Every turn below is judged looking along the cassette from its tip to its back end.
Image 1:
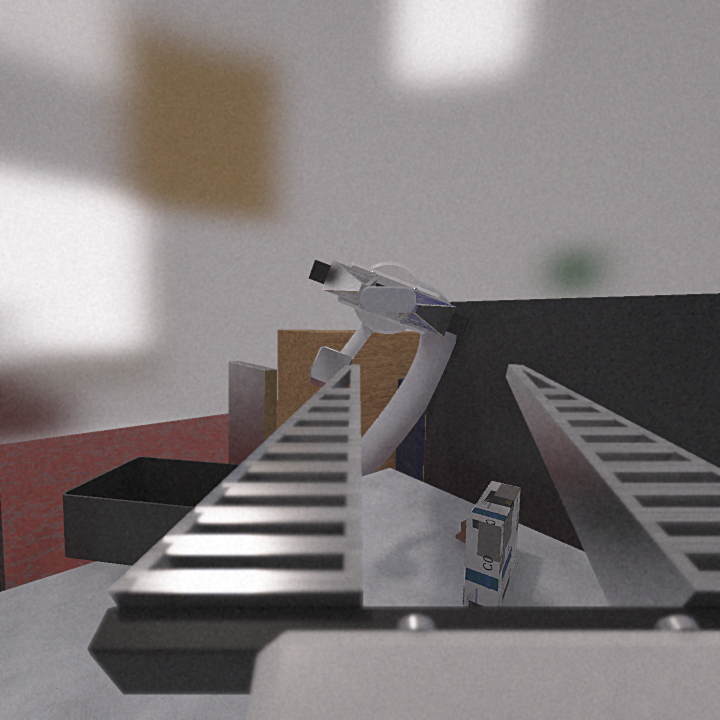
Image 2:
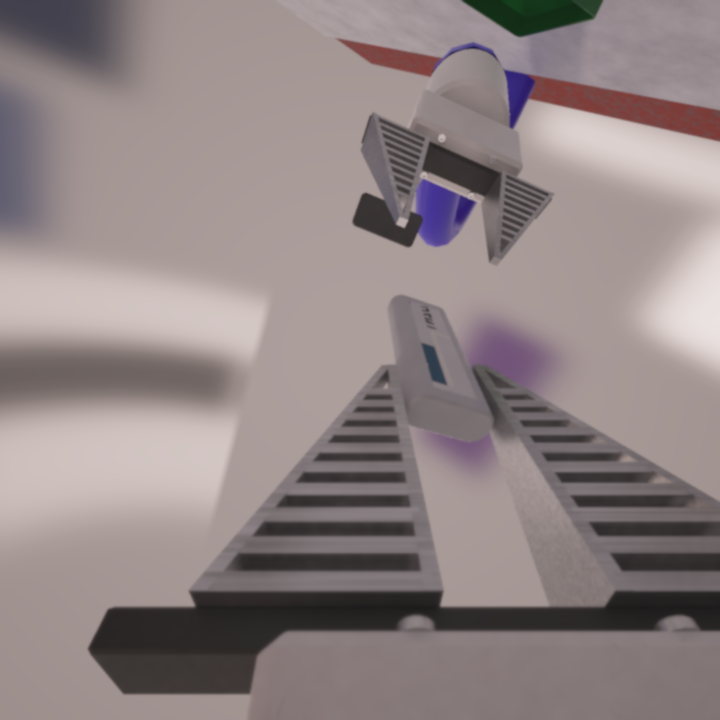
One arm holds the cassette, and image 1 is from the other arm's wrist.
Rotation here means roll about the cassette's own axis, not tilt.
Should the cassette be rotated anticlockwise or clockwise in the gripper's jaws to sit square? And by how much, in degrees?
clockwise, 19.6°
